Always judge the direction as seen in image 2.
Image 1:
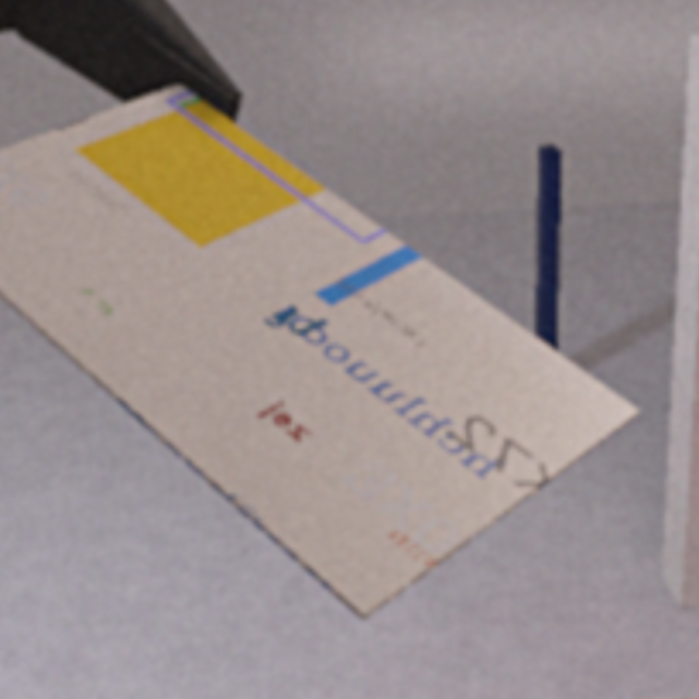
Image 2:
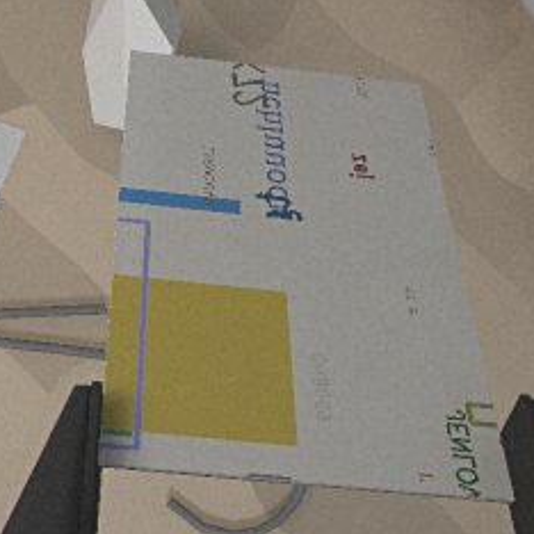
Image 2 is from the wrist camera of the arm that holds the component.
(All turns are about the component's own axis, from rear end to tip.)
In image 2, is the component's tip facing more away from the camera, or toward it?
away
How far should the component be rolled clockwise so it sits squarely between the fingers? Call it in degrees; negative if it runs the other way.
-7
